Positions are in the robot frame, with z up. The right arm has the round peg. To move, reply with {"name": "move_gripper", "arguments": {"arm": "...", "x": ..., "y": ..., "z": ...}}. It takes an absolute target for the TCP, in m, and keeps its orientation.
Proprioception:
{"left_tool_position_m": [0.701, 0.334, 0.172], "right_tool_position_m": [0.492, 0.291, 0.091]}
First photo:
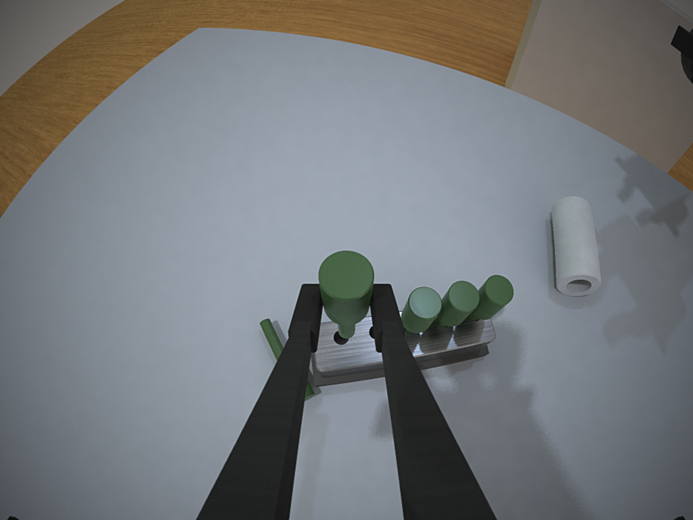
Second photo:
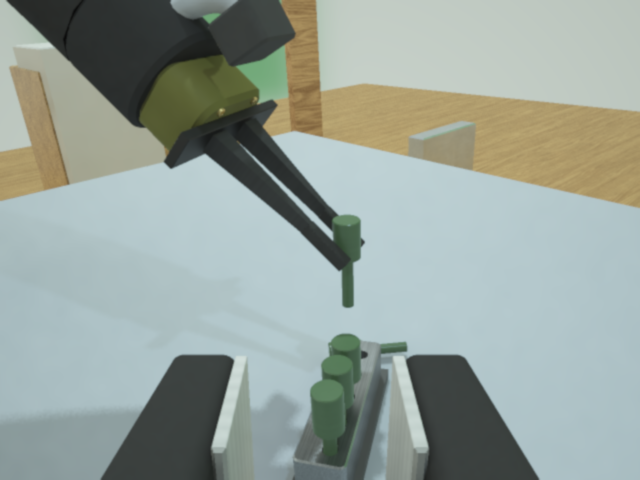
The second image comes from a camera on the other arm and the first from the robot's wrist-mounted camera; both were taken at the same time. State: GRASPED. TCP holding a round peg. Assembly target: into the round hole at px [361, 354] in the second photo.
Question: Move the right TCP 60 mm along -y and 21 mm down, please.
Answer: {"name": "move_gripper", "arguments": {"arm": "right", "x": 0.492, "y": 0.231, "z": 0.070}}
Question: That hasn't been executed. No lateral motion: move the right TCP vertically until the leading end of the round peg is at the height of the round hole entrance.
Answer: {"name": "move_gripper", "arguments": {"arm": "right", "x": 0.492, "y": 0.291, "z": 0.054}}
